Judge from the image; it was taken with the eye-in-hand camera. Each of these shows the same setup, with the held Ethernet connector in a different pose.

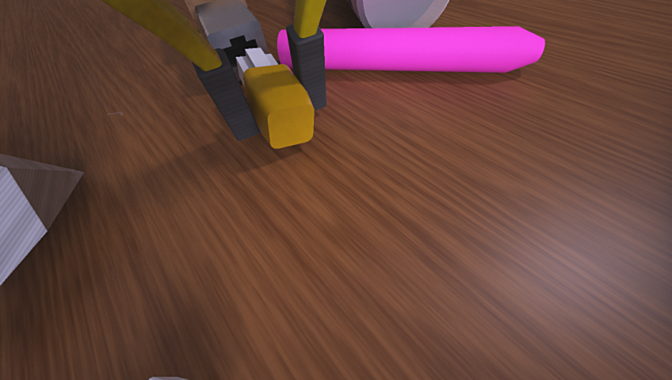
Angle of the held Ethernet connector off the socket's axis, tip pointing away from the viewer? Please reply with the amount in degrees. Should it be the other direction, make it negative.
-2

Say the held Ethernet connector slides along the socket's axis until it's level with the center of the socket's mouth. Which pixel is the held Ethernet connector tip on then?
(246,51)

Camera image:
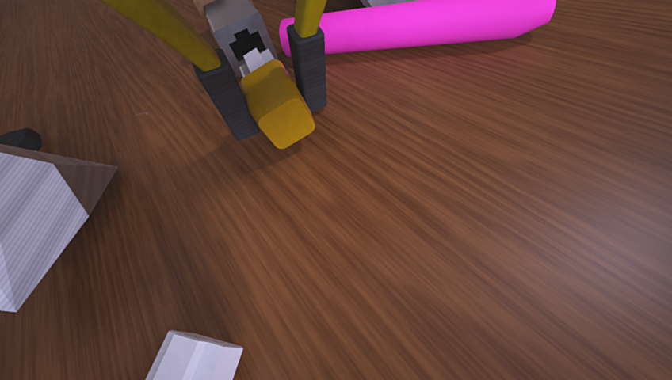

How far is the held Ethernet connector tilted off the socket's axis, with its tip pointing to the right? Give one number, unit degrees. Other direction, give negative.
+2

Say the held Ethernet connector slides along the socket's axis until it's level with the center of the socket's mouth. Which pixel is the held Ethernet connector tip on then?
(248,46)

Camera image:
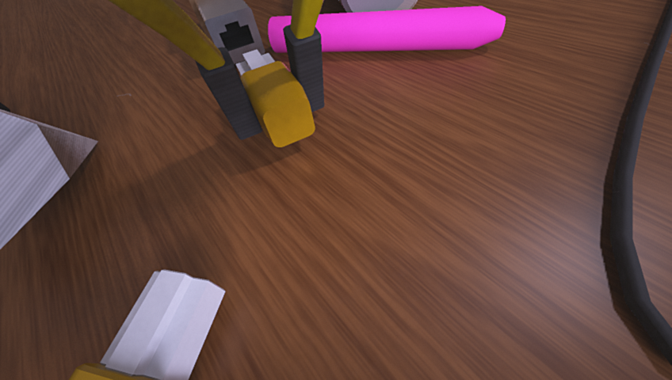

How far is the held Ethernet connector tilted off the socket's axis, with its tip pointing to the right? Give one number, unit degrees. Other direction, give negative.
0

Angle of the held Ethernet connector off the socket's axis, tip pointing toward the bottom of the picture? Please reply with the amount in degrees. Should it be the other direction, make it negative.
0

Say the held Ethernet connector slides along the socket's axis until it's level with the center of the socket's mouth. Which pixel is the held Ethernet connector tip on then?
(237,38)

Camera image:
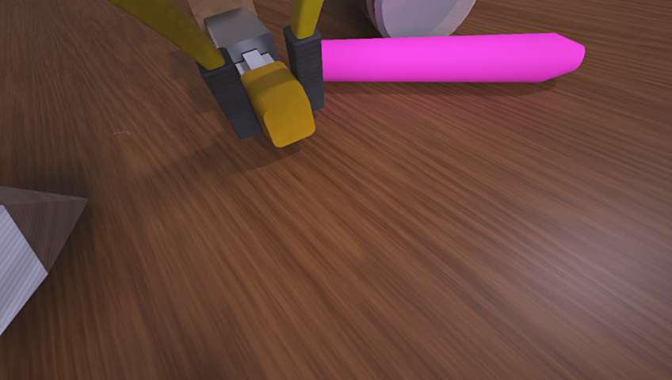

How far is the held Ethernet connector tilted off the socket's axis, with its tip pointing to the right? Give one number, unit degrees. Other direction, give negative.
0

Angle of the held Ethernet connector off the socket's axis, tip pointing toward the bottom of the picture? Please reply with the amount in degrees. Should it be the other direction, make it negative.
0

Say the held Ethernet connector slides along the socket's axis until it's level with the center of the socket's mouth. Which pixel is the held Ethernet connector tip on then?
(255,67)
